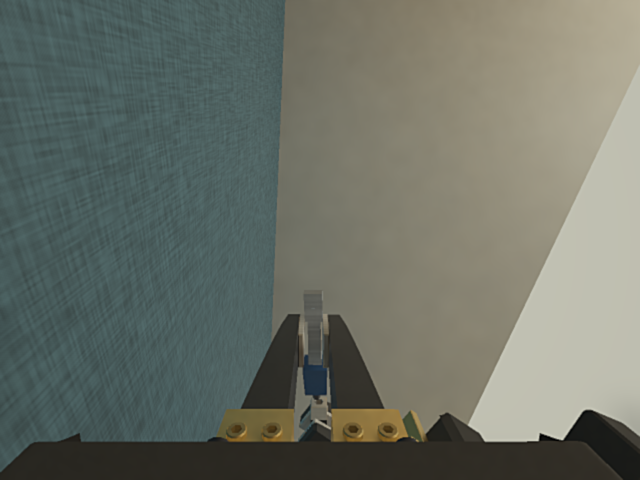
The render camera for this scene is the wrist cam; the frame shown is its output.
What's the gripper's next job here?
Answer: Swing the gripped component's rear end 2° to the right and 9° further from the camera, pivoting on its tip. Roll it 3° anticlockwise, as seen from its rear end. Move the gripped component 1.2 mm to the right and 0.6 mm further from the camera. Then guide it straight in.
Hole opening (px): (318, 401)
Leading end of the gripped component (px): (316, 397)
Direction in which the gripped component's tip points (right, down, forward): [0.02, 0.94, 0.35]
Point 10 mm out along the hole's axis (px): (319, 384)
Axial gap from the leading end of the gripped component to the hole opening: 3.0 mm
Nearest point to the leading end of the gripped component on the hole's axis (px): (318, 396)
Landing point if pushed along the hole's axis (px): (316, 402)
